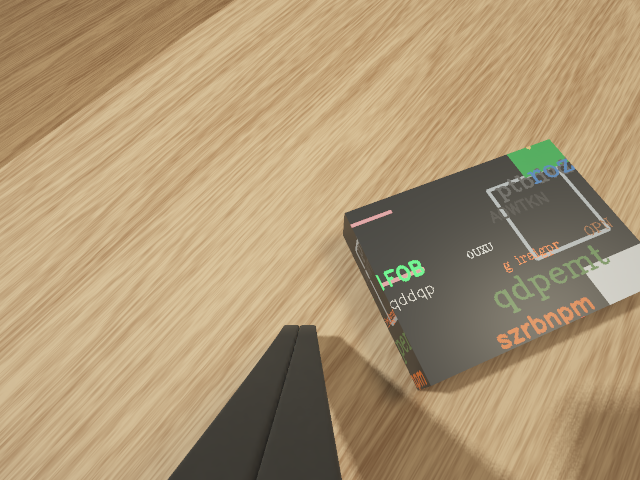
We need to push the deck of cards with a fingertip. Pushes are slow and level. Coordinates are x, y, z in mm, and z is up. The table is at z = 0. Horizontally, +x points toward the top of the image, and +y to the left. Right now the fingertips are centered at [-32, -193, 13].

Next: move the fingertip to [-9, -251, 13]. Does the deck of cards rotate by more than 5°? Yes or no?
No

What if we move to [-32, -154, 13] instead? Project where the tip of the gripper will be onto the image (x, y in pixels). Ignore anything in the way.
[188, 333]
